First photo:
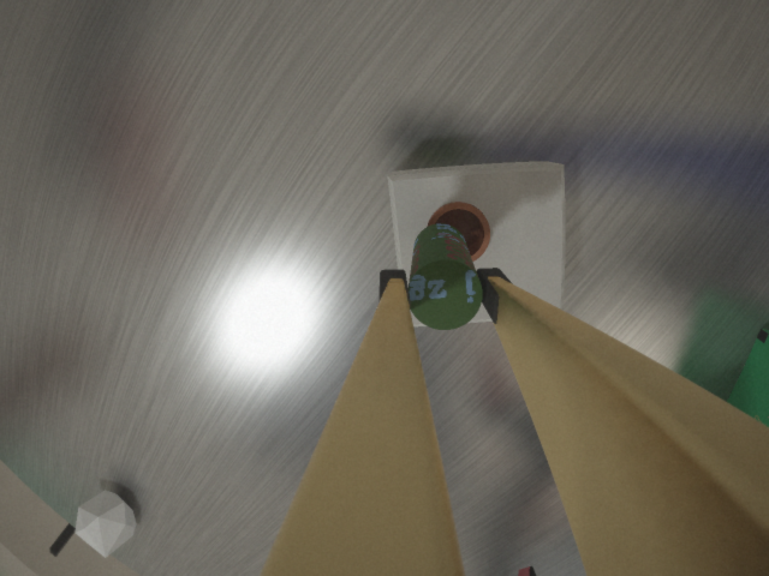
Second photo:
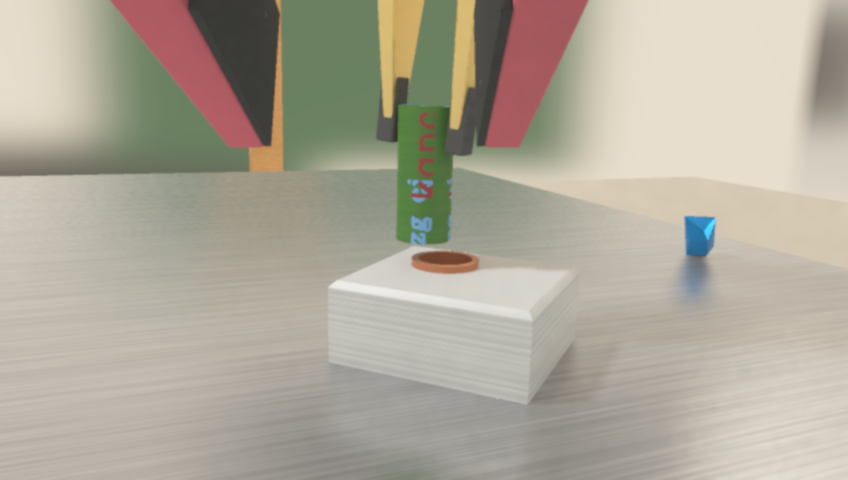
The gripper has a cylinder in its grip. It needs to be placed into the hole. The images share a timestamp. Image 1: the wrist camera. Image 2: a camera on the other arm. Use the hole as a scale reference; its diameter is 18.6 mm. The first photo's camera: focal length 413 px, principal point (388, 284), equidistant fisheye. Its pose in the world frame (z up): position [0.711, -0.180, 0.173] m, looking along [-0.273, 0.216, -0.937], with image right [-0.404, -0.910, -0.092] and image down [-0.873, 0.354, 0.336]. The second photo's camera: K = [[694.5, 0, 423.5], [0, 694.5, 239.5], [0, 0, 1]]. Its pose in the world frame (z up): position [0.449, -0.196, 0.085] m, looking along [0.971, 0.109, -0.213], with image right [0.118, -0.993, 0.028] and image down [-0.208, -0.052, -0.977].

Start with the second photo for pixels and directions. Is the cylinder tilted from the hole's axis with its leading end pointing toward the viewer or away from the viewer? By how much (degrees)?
0°

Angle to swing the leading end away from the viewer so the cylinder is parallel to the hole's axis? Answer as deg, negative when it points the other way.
0

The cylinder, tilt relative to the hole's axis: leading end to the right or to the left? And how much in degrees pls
0°

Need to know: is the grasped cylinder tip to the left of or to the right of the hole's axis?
Left

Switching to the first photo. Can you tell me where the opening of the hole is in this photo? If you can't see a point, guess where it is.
(458, 234)

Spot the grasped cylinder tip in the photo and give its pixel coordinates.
(440, 249)

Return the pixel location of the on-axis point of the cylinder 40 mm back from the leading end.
(444, 290)

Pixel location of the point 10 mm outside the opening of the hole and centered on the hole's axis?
(460, 241)

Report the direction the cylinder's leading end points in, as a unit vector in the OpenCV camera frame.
[0.09, -0.34, 0.94]

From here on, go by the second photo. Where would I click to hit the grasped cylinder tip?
(423, 238)

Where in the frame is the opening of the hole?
(445, 258)

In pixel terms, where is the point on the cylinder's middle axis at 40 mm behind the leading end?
(426, 118)

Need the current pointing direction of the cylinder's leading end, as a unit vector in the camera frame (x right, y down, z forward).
[-0.03, 0.98, 0.21]

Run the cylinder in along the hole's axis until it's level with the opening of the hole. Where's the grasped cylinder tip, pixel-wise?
(422, 257)

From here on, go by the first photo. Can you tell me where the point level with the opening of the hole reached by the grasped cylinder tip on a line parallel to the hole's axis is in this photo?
(439, 245)
